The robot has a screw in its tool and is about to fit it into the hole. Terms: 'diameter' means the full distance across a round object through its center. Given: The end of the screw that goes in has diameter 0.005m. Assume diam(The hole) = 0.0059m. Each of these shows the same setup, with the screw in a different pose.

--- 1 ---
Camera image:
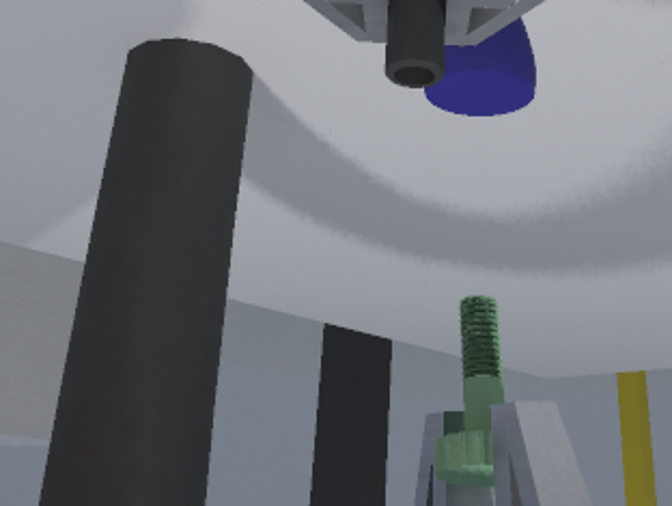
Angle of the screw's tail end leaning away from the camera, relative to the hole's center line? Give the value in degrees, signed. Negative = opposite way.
-7.5

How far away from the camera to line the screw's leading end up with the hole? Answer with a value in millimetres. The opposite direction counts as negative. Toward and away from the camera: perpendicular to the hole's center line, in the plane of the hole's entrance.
-3.5
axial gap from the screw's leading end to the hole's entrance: 30.2 mm

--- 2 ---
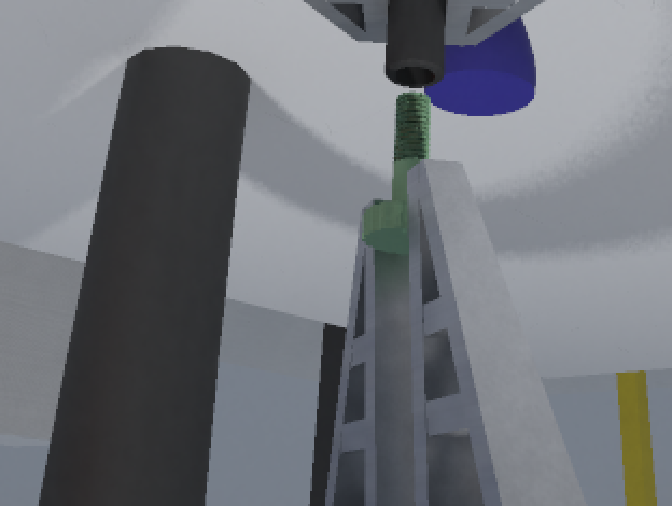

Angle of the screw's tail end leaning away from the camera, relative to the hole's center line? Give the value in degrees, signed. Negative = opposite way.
0.0

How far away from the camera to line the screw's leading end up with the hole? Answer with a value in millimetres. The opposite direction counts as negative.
0.0
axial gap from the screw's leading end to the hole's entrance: 3.6 mm

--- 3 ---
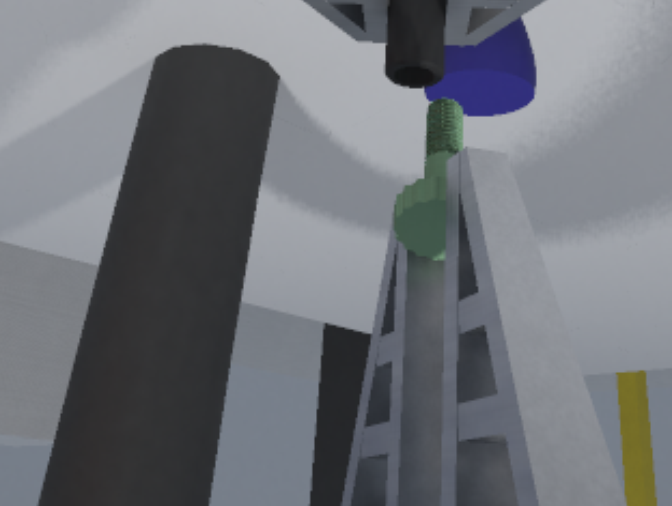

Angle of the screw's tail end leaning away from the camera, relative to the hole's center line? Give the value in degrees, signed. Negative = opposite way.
-19.8

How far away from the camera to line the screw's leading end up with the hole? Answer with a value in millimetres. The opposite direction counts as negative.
1.0
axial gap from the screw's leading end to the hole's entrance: 5.6 mm
